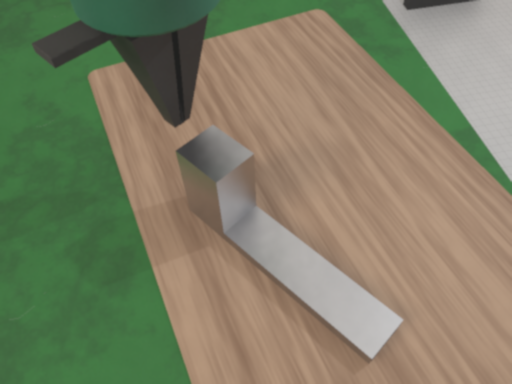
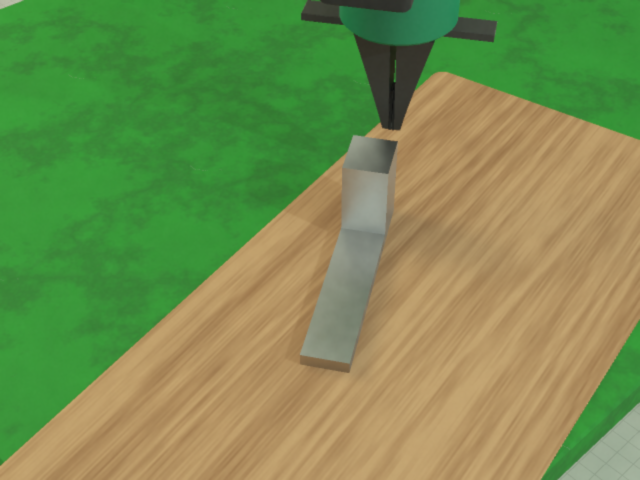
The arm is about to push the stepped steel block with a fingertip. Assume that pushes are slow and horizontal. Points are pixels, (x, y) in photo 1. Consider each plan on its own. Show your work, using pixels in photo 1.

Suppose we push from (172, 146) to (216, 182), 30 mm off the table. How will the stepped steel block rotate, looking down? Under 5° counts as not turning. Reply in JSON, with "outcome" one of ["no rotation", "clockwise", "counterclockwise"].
Center of mass: (246, 212)
The line of the push goes through the center of mass.
That leaves almost no lever to turn it.
Answer: {"outcome": "no rotation"}

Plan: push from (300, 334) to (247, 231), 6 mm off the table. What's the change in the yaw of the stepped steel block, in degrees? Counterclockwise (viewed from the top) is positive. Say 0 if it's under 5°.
Center of mass: (246, 212)
Looking along the push, its line passes 1 mm left of the center of mass.
The fingertip meets that side 68° from head-on, so it slides along it, and the force ends up right of the center of mass.
That turns it counterclockwise.
Answer: 16
